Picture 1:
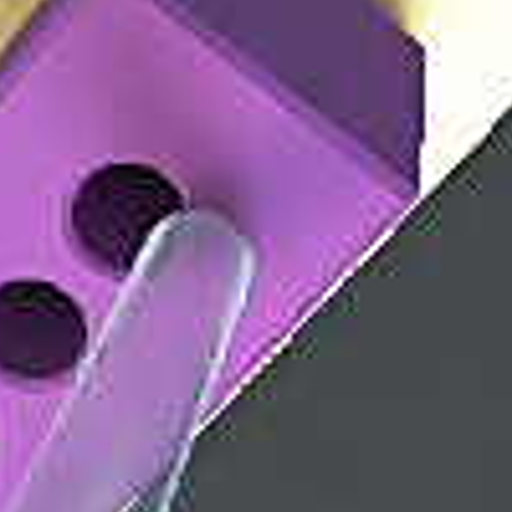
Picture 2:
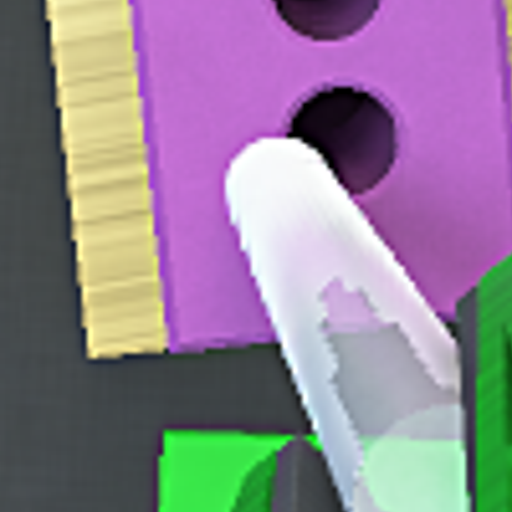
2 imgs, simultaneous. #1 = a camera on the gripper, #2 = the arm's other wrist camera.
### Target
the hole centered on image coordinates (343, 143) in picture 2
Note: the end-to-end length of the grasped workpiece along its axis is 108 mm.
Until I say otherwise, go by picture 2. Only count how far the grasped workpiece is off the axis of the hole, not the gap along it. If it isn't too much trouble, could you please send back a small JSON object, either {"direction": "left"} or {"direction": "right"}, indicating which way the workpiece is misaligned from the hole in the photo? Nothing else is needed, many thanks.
{"direction": "left"}
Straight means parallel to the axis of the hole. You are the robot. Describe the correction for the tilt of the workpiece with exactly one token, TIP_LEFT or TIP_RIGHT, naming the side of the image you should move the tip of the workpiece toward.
TIP_RIGHT
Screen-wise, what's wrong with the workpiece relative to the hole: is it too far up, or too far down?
It's too far down on the screen.
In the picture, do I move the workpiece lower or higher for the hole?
Move it higher in the picture.
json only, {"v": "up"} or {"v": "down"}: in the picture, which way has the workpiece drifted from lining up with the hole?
{"v": "down"}
